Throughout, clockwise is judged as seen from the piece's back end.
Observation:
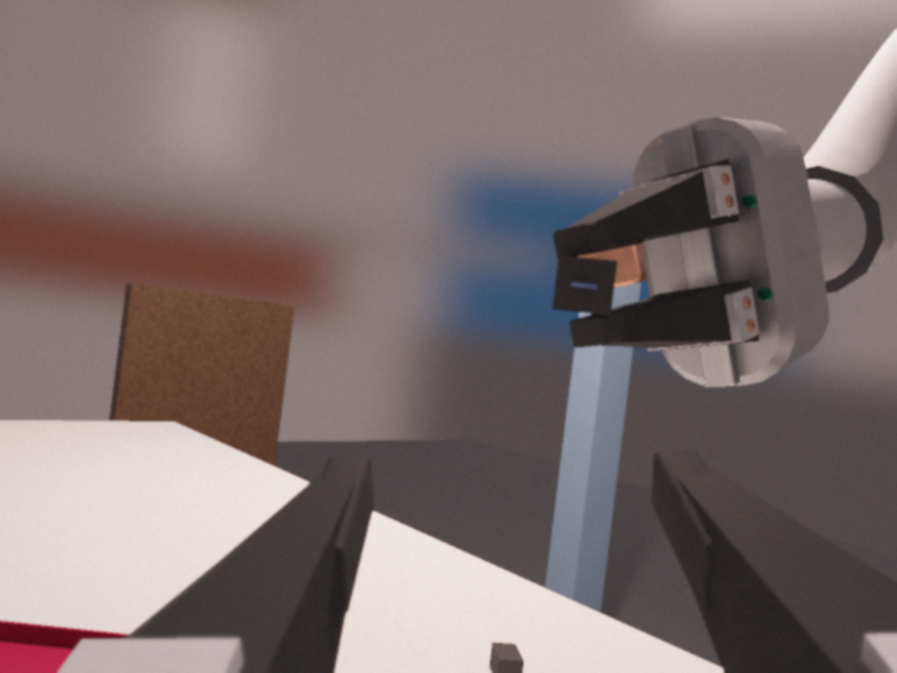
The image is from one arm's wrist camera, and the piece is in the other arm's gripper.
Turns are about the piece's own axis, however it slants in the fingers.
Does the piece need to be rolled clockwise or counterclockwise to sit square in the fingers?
Clockwise

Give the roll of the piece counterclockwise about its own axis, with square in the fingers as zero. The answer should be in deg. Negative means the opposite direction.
16.9
